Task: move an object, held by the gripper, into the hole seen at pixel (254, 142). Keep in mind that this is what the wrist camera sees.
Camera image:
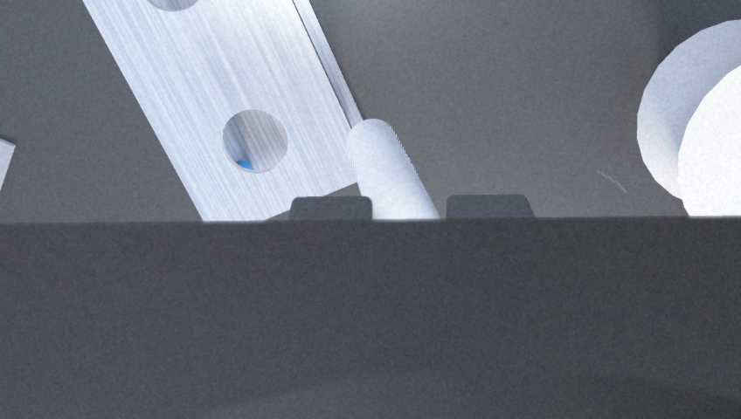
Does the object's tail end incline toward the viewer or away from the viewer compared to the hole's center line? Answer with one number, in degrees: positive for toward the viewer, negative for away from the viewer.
2
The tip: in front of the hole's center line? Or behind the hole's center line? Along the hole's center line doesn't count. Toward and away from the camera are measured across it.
In front
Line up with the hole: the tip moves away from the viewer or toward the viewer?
Away
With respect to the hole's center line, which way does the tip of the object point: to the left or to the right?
Left
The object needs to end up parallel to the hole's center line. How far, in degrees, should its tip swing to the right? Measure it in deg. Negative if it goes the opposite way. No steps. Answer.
7
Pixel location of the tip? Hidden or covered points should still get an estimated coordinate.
[371, 142]
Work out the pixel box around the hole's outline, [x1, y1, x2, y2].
[221, 109, 287, 173]
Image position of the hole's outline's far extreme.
[247, 172]
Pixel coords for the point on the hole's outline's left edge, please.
[221, 133]
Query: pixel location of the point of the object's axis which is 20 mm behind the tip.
[386, 178]
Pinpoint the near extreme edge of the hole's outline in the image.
[261, 110]
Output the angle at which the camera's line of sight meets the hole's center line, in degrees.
19
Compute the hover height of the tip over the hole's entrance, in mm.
12.0
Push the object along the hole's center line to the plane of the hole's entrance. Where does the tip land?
[371, 123]
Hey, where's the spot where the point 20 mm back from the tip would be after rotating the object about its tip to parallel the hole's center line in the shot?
[370, 179]
